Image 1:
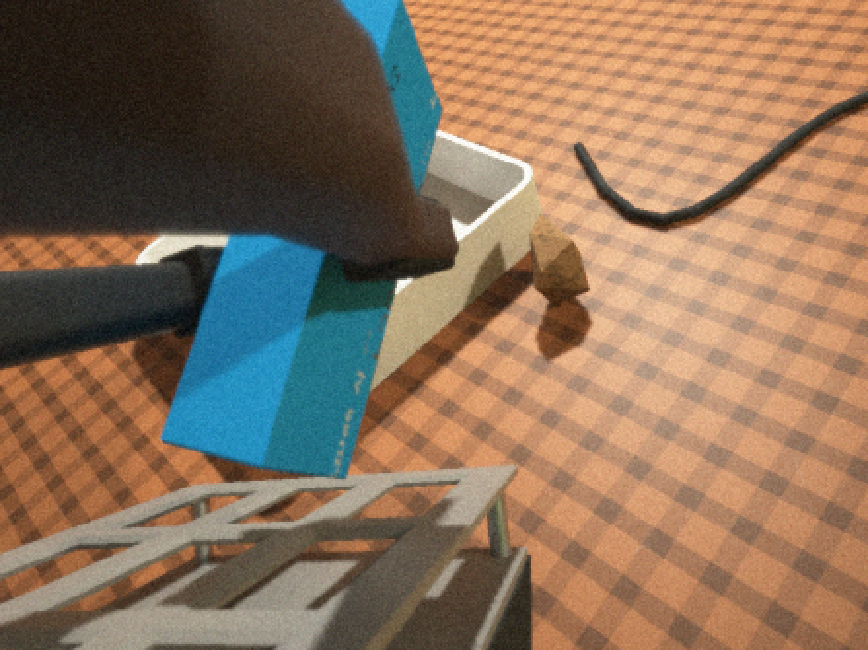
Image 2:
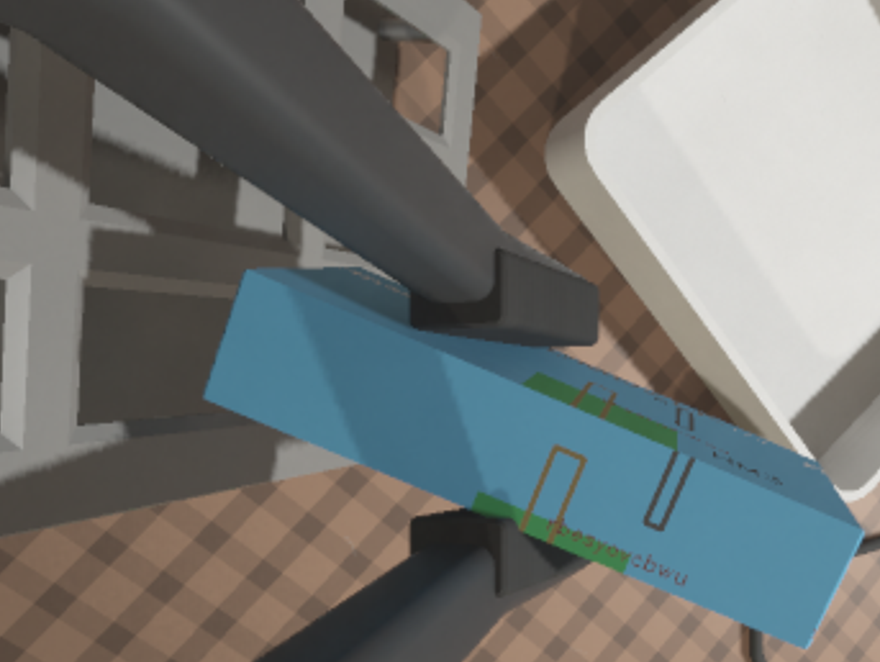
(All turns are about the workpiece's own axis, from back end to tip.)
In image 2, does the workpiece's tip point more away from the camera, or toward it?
away

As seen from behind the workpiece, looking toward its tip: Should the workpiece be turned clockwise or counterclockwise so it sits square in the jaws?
clockwise

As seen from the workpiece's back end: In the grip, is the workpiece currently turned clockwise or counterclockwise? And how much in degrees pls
counterclockwise, 11°
